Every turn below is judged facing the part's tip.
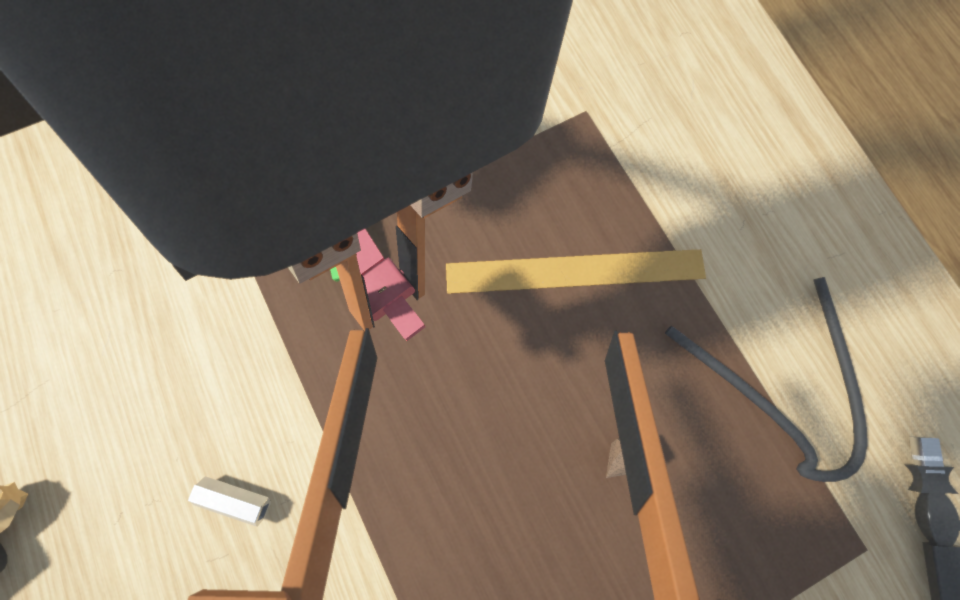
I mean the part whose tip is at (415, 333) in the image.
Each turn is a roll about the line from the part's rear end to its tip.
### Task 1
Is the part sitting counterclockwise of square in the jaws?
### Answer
yes
